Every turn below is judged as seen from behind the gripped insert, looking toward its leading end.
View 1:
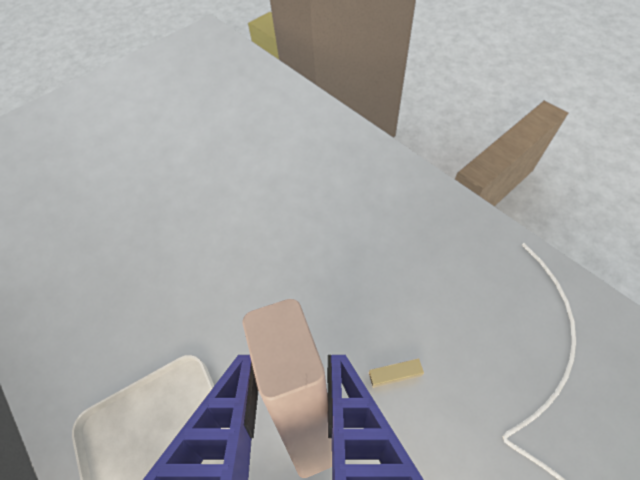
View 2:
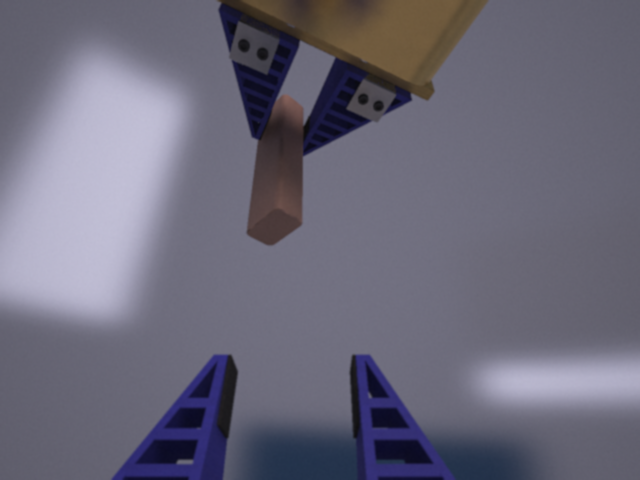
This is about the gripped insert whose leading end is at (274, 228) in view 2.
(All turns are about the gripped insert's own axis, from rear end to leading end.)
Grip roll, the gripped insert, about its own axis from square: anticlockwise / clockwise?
anticlockwise
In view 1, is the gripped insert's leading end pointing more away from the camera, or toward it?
away
